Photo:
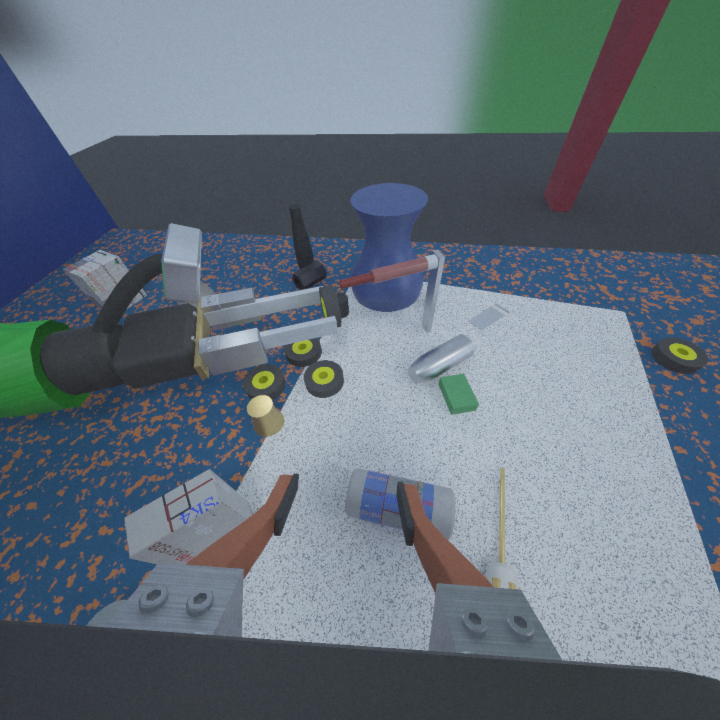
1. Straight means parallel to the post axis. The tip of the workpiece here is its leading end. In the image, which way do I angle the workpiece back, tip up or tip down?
Tip up

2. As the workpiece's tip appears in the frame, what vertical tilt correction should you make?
Tip tilted up

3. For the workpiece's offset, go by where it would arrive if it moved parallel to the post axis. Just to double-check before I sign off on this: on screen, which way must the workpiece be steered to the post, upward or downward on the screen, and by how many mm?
Upward, 19.0 mm

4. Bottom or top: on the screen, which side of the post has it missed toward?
bottom
